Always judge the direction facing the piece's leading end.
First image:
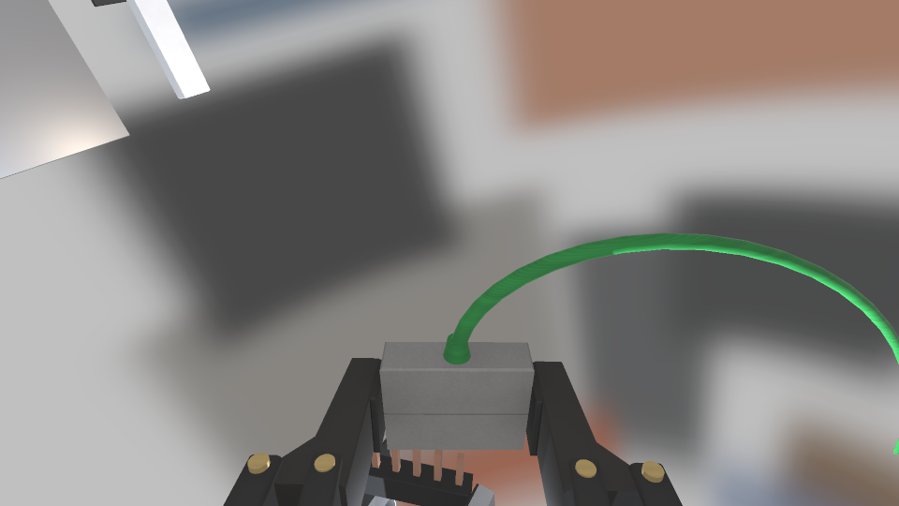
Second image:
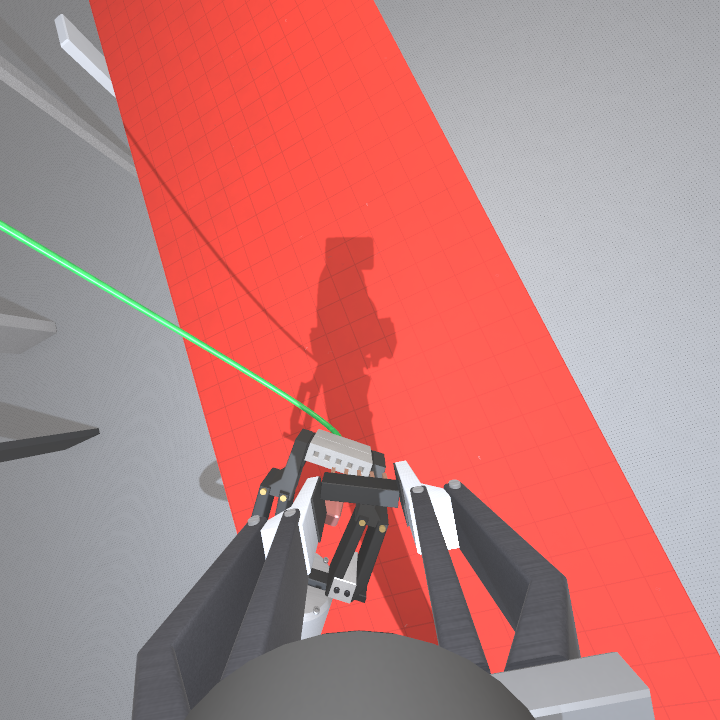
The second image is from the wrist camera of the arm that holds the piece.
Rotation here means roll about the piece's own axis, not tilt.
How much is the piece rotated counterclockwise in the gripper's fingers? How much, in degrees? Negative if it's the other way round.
17
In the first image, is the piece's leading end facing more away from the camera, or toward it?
toward
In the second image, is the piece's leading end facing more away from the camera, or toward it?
away
